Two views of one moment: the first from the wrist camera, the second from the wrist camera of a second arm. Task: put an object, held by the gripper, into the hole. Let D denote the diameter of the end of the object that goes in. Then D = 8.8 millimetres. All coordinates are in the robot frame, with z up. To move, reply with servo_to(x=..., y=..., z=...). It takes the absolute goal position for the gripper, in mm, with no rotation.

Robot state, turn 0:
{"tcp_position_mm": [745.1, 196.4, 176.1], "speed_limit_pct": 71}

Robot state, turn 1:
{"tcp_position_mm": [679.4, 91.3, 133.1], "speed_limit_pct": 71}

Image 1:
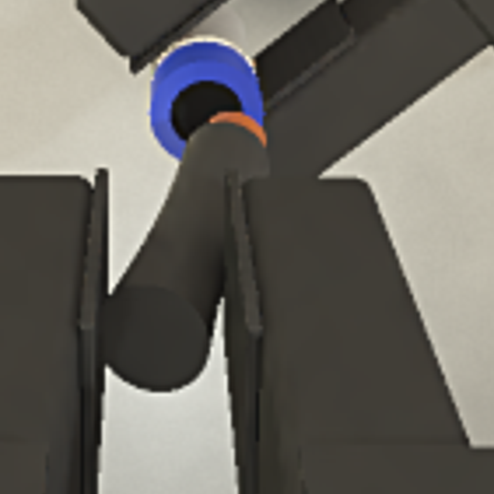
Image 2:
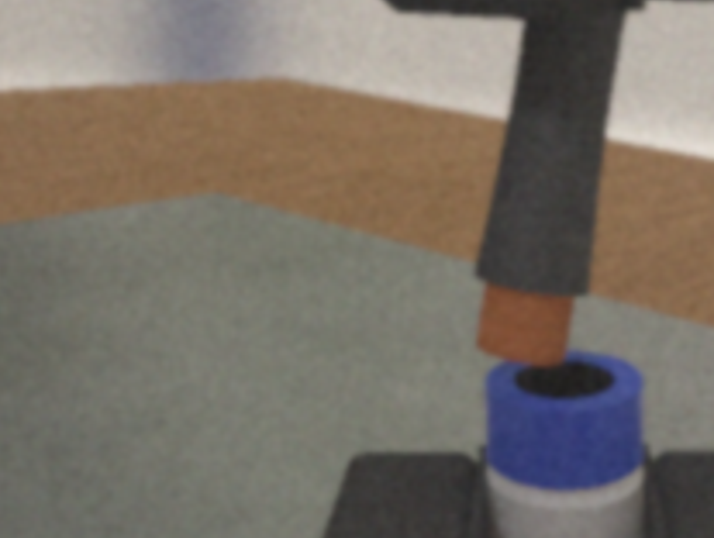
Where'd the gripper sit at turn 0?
[745.1, 196.4, 176.1]

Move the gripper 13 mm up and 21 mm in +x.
servo_to(x=700.4, y=91.3, z=146.1)
